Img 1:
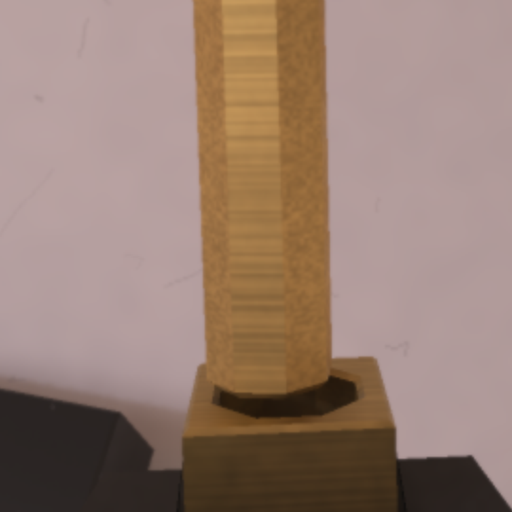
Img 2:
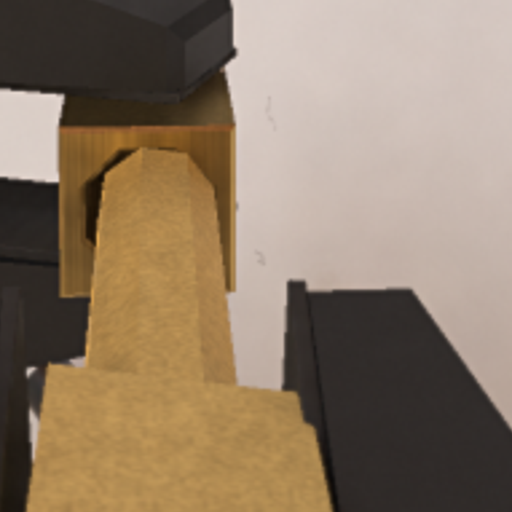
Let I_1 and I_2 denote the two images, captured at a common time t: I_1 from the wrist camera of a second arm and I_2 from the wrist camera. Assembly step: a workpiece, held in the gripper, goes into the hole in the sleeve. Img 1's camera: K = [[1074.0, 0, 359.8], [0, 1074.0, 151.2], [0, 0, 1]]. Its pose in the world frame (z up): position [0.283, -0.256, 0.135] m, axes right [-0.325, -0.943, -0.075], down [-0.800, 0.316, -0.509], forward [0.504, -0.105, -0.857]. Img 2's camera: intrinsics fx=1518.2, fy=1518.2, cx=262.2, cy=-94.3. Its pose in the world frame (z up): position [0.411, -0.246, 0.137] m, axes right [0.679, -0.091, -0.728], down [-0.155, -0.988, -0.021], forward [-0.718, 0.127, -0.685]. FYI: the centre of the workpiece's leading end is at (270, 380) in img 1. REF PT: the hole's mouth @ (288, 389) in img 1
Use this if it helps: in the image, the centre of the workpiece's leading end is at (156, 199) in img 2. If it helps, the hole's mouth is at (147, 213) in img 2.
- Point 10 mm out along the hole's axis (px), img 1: (285, 257)
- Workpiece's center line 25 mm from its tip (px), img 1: (261, 44)
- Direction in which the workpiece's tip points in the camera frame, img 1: [0.02, 0.99, 0.13]
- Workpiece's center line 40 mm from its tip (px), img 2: (158, 447)
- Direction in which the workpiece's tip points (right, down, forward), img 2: [-0.07, -0.15, 0.99]
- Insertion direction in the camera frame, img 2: [-0.07, -0.15, 0.99]
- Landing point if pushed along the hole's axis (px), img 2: (156, 197)
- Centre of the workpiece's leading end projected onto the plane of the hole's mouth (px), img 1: (271, 386)

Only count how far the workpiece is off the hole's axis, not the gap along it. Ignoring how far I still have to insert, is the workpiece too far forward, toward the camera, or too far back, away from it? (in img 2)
It's too far forward.
